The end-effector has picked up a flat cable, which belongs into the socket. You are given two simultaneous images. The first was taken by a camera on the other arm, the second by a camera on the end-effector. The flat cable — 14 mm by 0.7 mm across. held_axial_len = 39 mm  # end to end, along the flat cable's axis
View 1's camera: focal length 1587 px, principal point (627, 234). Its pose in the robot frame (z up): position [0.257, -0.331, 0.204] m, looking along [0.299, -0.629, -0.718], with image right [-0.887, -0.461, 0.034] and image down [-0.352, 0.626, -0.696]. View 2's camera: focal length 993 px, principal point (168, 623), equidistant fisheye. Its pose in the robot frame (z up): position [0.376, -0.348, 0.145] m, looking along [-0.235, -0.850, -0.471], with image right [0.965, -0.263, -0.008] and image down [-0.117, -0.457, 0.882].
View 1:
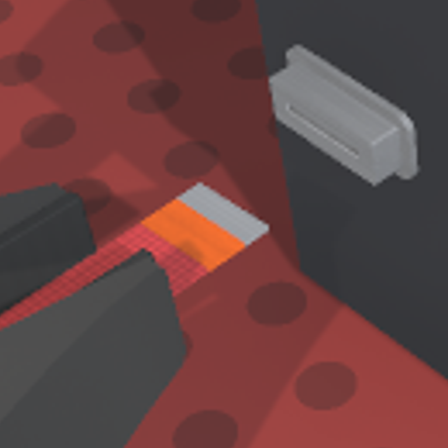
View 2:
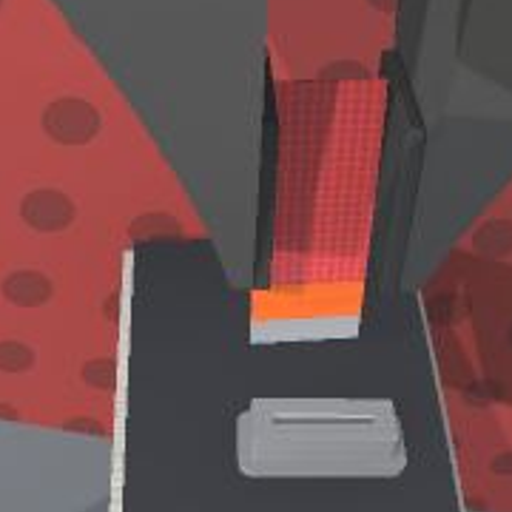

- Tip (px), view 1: (234, 205)
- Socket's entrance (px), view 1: (322, 131)
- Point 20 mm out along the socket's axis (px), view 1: (210, 204)
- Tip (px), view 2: (304, 338)
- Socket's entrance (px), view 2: (324, 419)
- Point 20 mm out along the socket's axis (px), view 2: (337, 322)
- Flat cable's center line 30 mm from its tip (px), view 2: (317, 149)
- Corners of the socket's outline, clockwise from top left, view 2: (274, 415), (372, 416), (373, 422), (275, 422)
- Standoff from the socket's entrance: 19.2 mm
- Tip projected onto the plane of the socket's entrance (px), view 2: (294, 430)
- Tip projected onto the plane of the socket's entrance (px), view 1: (342, 134)
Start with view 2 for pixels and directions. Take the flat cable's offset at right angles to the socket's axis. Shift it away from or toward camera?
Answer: Away
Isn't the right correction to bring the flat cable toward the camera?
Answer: No
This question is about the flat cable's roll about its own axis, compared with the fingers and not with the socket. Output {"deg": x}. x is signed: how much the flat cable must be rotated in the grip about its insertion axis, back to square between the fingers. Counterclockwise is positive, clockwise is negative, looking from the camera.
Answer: {"deg": -4.5}
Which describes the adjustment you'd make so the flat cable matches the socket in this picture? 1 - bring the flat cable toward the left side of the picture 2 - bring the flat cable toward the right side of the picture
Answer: 2
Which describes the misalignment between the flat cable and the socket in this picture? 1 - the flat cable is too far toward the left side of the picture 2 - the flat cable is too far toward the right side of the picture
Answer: 1
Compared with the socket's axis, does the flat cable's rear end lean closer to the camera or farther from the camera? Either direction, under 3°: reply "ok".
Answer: ok
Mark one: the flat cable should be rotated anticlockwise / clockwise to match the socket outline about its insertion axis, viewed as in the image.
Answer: clockwise
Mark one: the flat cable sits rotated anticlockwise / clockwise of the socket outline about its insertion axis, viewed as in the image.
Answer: anticlockwise
